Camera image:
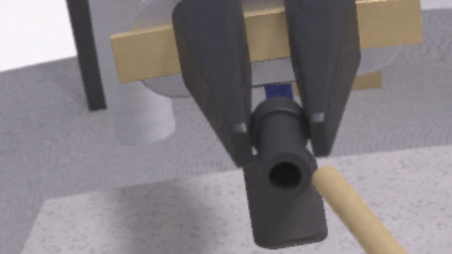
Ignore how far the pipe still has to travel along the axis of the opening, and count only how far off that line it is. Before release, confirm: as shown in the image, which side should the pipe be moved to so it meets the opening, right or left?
Left
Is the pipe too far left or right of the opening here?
right
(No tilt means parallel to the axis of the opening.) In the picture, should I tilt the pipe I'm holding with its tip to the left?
No
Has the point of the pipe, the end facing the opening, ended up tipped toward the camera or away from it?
Toward the camera
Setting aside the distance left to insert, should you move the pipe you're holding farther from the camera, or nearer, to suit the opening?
Farther
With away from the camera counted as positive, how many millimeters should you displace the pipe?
2.9 mm
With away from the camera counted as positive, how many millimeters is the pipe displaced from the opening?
-2.9 mm
